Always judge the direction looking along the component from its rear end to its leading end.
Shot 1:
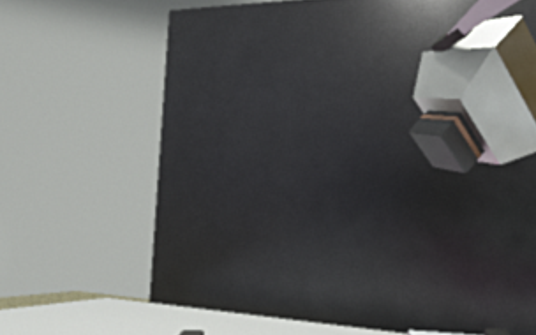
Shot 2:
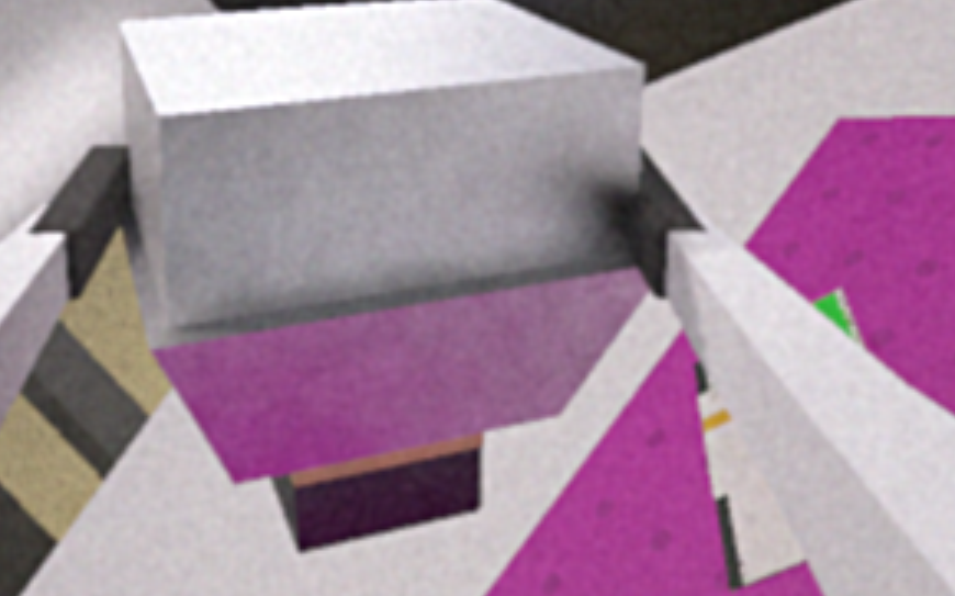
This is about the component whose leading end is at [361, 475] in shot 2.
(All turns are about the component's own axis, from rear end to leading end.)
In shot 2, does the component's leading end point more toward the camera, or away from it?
away
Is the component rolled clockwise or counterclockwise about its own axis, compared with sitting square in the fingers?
counterclockwise
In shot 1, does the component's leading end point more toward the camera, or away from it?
toward
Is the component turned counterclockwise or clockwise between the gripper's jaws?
counterclockwise
